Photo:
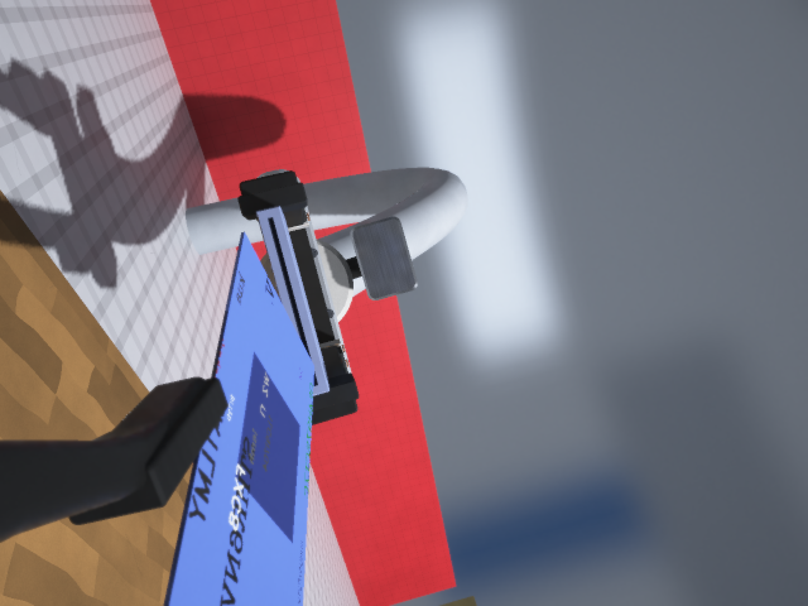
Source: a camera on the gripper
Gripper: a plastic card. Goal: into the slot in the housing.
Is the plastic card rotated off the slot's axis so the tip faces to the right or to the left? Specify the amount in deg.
right, 3°

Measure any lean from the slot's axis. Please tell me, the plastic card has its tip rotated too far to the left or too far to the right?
Too far to the right.

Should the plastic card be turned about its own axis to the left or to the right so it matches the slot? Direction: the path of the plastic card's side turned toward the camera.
right

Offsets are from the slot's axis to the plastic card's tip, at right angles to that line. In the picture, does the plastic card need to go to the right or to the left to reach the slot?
It needs to go to the right.

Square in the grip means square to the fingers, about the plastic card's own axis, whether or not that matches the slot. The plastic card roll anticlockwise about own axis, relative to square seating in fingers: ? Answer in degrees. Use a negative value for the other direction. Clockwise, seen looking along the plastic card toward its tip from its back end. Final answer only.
-1

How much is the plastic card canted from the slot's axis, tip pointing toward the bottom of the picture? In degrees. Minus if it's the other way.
-42

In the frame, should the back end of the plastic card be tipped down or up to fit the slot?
up
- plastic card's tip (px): (282, 306)
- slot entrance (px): (293, 302)
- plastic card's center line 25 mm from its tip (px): (274, 377)
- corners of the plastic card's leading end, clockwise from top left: (243, 236), (247, 235), (313, 363), (310, 363)
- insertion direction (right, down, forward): [-0.16, -0.05, 0.99]
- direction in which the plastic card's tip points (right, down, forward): [-0.07, -0.70, 0.71]

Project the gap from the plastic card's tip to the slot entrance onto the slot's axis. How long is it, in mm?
Can't tell exactly from nearly end-on: roughly 9 to 28 mm. A look from the side would settle it.
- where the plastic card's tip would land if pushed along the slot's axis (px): (285, 303)
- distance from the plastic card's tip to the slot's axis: 2.4 mm
